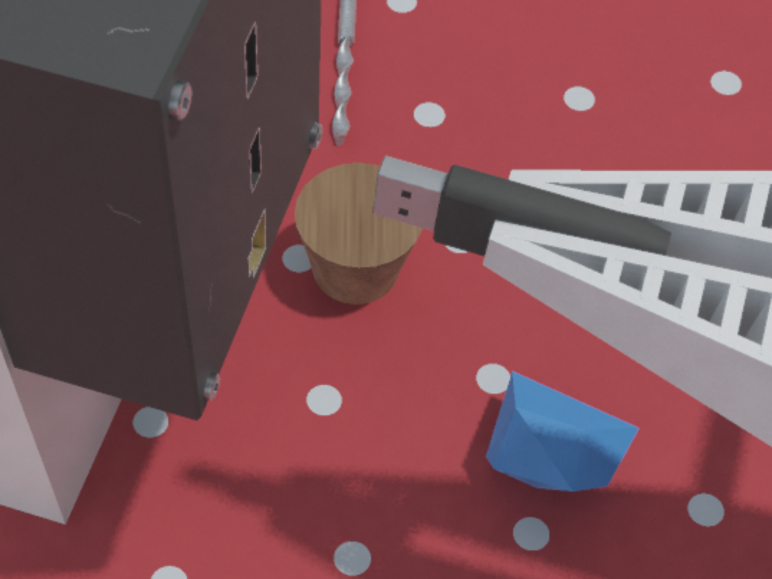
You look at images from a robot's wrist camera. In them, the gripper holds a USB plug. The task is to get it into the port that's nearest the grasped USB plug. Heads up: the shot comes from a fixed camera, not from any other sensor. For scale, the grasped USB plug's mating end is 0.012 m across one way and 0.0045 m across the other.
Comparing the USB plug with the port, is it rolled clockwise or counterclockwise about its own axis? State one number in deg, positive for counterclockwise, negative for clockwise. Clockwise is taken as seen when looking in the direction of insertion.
1

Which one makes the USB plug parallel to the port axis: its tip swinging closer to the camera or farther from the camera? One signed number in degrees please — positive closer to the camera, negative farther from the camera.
-2
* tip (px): (378, 184)
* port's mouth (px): (255, 160)
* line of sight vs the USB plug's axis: 84°
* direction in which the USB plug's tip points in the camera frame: [-0.95, -0.29, 0.08]
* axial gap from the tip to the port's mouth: 23.5 mm
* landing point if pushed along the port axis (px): (255, 151)
